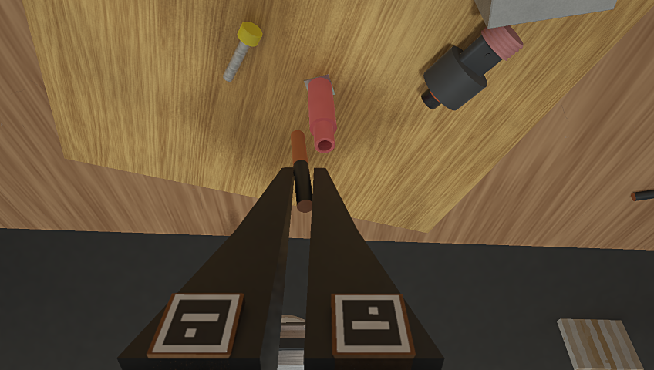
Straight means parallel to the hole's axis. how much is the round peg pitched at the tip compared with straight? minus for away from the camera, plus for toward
-9°

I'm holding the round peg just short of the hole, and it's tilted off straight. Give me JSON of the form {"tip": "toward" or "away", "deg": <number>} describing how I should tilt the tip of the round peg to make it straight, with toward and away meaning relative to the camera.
{"tip": "toward", "deg": 9}

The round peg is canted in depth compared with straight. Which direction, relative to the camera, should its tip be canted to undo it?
Toward the camera

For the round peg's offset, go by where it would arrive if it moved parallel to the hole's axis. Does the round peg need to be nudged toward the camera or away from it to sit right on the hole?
Away from it

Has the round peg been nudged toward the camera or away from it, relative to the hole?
Toward it

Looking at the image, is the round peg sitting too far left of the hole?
Yes

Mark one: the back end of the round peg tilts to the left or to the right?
right

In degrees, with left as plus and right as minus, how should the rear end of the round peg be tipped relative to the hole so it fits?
+3°

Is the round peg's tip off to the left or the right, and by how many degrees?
The left, 3°
